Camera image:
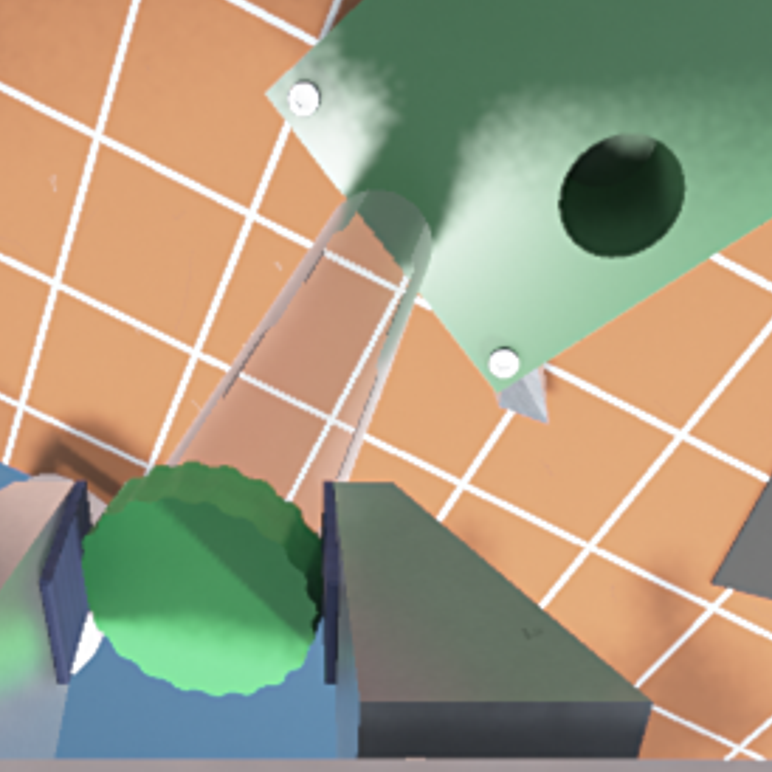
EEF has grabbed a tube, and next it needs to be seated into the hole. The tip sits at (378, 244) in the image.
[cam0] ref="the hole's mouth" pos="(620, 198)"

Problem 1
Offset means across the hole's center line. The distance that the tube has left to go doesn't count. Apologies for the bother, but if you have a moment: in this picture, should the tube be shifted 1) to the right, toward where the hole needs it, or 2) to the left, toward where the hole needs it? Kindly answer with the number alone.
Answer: 1
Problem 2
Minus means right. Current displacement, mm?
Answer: 44.7 mm
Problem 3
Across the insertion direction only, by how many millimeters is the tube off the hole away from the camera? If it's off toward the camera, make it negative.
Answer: +6.5 mm
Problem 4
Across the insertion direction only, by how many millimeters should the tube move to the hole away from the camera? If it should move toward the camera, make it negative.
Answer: -6.5 mm
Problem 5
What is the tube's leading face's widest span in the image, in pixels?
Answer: 99
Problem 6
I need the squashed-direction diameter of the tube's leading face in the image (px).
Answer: 95
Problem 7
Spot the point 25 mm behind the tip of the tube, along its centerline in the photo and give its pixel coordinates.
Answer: (353, 292)
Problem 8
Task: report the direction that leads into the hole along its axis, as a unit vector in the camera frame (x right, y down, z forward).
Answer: [0.19, -0.59, 0.79]
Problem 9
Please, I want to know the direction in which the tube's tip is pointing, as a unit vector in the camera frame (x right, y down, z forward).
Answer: [0.24, -0.59, 0.77]
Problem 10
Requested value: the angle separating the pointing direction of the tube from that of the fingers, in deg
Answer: 14
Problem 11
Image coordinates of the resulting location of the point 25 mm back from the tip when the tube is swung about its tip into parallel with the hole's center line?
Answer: (361, 291)
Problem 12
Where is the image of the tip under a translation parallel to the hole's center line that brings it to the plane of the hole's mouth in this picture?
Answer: (384, 228)
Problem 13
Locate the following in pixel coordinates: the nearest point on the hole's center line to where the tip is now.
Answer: (624, 213)
